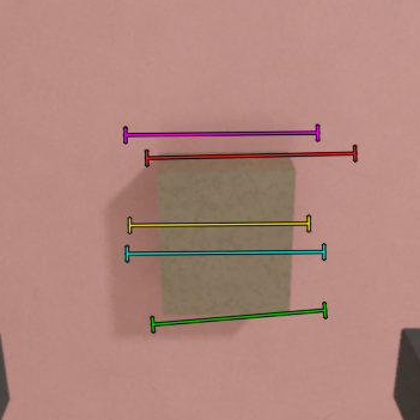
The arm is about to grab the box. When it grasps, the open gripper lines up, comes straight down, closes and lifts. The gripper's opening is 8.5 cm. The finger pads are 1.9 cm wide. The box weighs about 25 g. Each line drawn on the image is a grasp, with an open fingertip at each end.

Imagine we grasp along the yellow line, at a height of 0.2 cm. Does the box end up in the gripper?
Yes.
